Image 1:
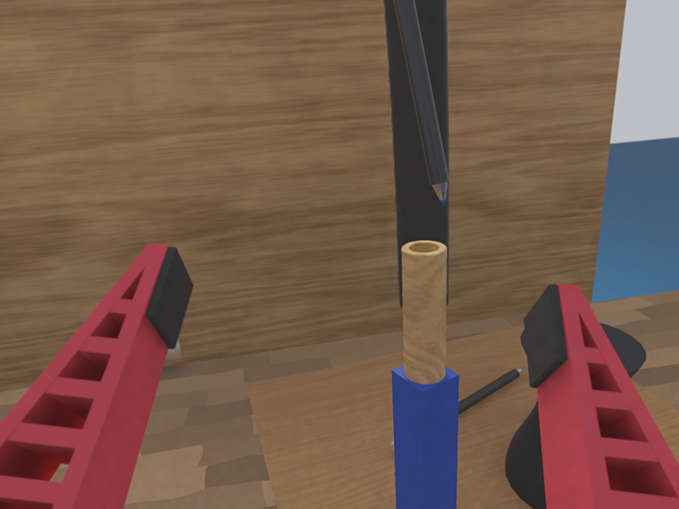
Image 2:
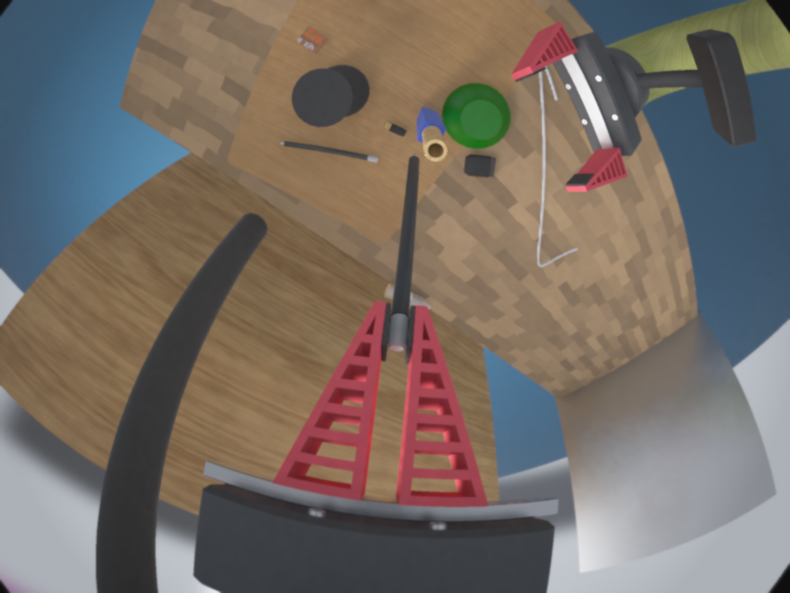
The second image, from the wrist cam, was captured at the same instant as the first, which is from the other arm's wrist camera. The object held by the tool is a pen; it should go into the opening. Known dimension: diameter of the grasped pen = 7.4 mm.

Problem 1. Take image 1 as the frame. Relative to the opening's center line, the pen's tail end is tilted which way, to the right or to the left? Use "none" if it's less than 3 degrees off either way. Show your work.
Leading end at [444, 205]
50 mm back along its center line: [418, 77]
If it were straight, that would be at [445, 71]
The difference has a component of 26.3 px to the left
At about 2.74 px/mm, that's 26.3 / 2.74 = 9.6 mm
Its tail end leans asin(9.6 / 50) = 11° that way, so its leading end points to the right
Answer: left
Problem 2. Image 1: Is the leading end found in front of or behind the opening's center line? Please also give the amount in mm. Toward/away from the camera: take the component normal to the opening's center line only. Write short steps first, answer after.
Image 1: leading end at [444, 205], opening at [424, 247]
Image 2: leading end at [414, 154], opening at [435, 150]
Let g be the gap along the axis, d the offset away from image 1's camera, and s the offset to the right in image 1
s ≈ 7.7 mm
In image 1 it looks 16.6 mm out along the axis: 0.94 g + 0.34 d - 0.01 s = 16.6
In image 2 it looks -14.5 mm across the axis (right is positive): -0.97 d - 0.24 s = -14.5
Solving: g = 13.0 mm, d = 13.0 mm
Answer: behind, 13.0 mm
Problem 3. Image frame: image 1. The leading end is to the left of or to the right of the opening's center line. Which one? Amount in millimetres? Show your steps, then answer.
Leading end at [444, 205], opening at [424, 247]
Gap along the axis ≈ 13.0 mm
Pushed straight in, it lands at [443, 236]
Its miss has a component of 19.8 px to the right
Scale that way ≈ 2.58 px/mm
Offset = 19.8 / 2.58 = 7.7 mm
Answer: right, 7.7 mm
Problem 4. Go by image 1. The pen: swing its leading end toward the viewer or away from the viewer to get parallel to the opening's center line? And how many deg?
away, 9 degrees
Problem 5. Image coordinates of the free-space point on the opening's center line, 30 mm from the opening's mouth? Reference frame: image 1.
[423, 169]
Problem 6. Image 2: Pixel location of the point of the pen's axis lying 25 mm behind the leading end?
[413, 173]
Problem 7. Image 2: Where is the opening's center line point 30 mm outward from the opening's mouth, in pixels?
[438, 162]
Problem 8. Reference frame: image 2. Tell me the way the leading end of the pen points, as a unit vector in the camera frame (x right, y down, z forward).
[0.10, -0.84, 0.53]
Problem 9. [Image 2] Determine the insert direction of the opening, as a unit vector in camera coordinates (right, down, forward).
[0.07, -0.69, 0.72]
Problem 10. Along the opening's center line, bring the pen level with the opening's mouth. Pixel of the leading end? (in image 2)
[414, 149]
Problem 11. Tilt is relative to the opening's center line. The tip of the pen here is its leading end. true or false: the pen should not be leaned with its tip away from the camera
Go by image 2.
false
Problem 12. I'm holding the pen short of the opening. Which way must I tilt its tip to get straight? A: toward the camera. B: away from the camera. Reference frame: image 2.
B
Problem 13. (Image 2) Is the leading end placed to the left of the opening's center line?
yes
